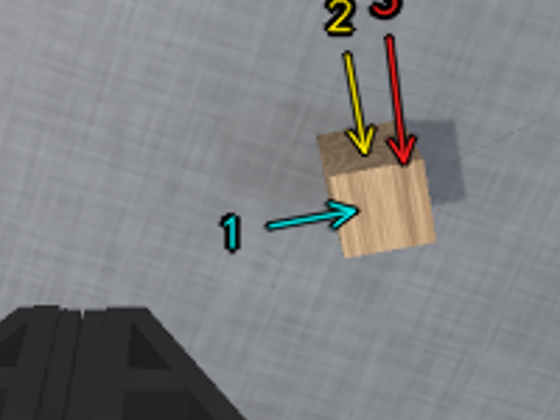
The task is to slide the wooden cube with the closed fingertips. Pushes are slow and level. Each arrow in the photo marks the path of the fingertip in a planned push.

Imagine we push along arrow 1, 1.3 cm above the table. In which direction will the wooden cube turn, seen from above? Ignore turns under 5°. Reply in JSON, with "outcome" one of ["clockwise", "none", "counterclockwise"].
{"outcome": "counterclockwise"}
